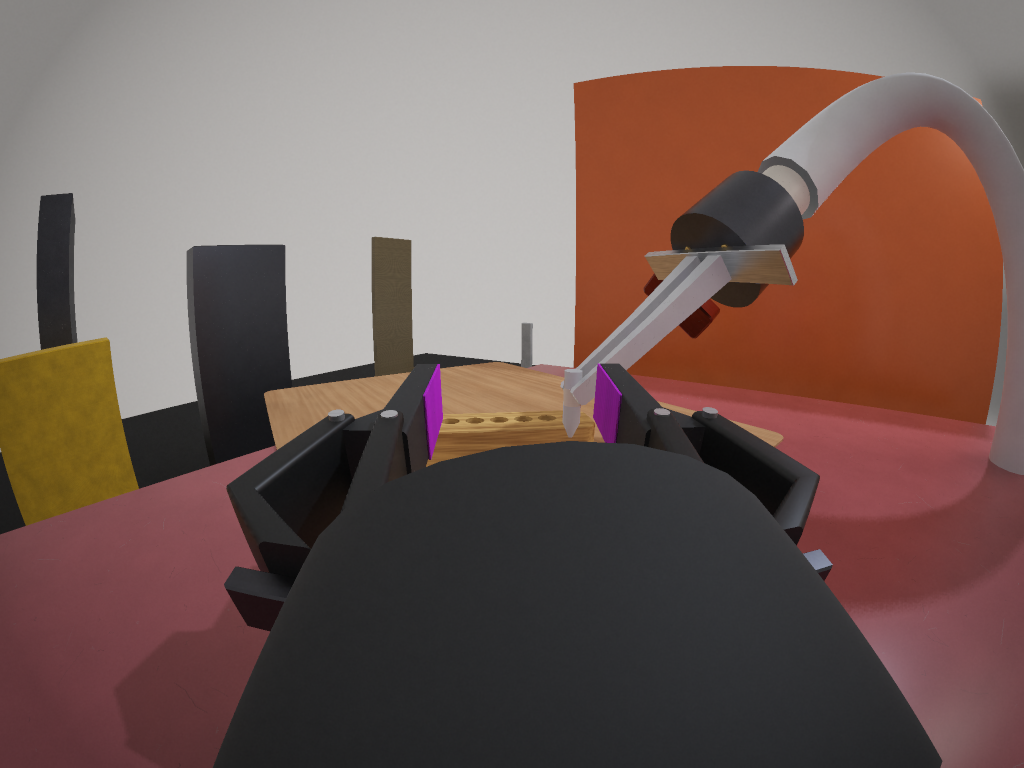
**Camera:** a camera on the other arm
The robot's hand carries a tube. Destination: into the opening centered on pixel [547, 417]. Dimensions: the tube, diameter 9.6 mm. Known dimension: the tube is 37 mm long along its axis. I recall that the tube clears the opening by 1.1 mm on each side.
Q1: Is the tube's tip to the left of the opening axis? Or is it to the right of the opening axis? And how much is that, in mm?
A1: right, 14.2 mm
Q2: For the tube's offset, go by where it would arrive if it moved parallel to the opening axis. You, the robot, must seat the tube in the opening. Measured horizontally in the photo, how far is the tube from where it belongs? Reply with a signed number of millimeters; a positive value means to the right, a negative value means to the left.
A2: +14.2 mm
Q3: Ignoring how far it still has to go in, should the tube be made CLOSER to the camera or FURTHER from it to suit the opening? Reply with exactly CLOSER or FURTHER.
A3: FURTHER
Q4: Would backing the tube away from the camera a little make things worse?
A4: No
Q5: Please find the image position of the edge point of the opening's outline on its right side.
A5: (556, 418)
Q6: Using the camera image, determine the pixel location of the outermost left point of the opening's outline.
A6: (537, 417)
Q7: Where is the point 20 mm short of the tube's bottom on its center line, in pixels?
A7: (572, 401)
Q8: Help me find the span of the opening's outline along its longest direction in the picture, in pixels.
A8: 18 px
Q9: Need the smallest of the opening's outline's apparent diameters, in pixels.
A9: 6 px
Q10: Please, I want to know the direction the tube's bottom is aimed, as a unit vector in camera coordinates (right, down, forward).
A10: [-0.01, 0.97, 0.23]
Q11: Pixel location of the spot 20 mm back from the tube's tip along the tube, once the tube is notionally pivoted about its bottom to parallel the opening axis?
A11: (571, 401)
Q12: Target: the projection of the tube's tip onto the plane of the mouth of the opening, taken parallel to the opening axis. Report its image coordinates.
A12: (570, 439)
